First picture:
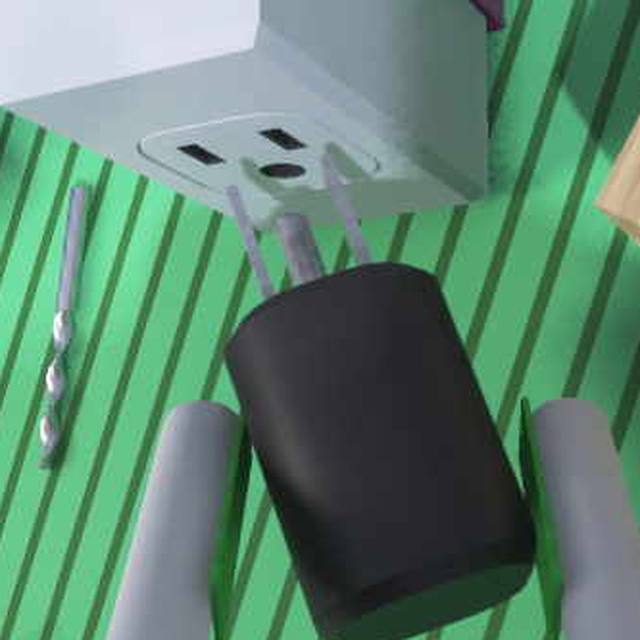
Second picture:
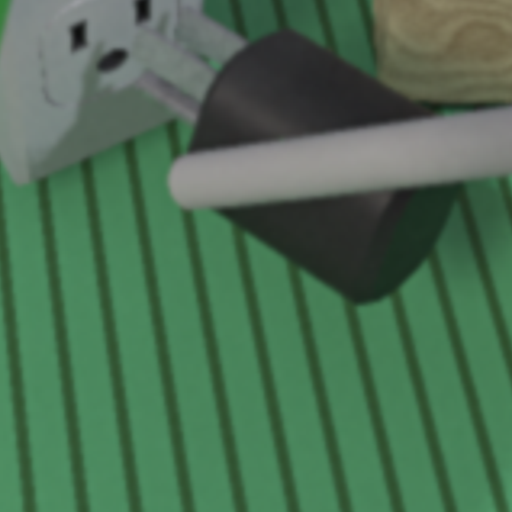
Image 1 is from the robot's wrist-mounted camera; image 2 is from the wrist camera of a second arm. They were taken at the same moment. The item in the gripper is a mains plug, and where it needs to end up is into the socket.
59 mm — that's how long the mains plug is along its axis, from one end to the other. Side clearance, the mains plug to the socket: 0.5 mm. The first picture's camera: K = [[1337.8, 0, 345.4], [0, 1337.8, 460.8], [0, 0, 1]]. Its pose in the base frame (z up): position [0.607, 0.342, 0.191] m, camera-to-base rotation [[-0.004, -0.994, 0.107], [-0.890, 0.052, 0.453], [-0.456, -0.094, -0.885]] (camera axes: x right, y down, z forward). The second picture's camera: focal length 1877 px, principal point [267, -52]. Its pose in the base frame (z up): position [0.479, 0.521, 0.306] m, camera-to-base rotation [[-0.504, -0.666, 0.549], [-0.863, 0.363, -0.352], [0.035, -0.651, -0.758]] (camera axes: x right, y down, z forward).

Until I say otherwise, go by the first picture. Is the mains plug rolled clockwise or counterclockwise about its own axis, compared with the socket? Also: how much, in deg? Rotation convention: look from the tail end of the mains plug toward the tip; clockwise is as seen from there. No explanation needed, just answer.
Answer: 25 degrees clockwise

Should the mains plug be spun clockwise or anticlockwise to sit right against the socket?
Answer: anticlockwise

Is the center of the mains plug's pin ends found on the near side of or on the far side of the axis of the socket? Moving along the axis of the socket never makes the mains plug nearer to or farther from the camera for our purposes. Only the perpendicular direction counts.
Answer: Near side

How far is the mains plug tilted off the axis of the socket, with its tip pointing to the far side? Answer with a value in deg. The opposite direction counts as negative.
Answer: 13

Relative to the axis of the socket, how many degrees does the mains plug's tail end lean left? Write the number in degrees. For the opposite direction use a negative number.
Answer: -18

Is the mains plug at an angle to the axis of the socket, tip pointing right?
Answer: No

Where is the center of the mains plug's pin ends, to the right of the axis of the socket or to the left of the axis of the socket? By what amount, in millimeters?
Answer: 3.1 mm right

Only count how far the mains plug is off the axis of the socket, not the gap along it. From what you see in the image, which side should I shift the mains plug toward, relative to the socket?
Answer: The left
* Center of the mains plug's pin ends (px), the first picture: [284, 199]
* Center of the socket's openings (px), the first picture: [261, 158]
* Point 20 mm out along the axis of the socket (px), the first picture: [261, 302]
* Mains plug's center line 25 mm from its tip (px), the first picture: [344, 364]
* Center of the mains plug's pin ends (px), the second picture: [150, 53]
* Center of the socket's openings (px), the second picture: [111, 40]
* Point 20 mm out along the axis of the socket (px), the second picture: [164, 120]
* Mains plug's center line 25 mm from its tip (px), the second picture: [261, 123]
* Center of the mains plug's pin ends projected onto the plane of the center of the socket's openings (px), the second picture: [132, 27]
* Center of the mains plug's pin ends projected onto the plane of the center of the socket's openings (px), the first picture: [284, 151]
